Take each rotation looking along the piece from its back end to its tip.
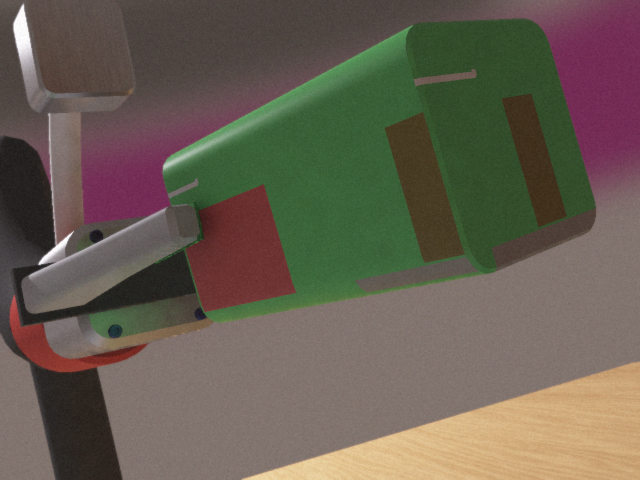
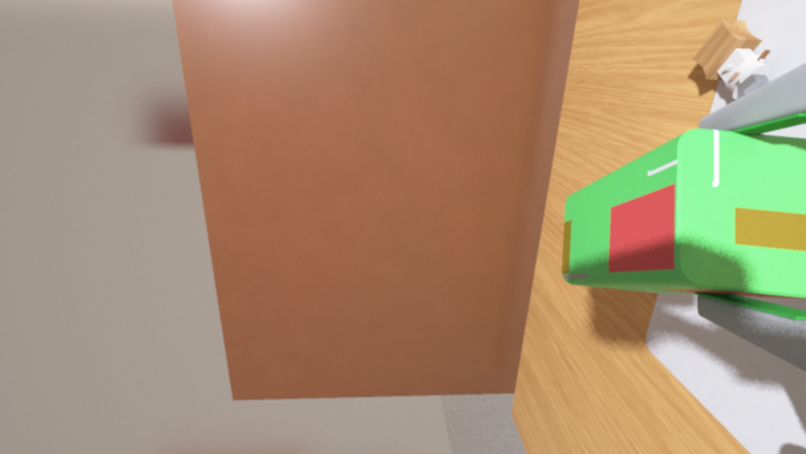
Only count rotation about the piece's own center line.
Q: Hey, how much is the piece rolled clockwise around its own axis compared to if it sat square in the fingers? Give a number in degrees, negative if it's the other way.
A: 6
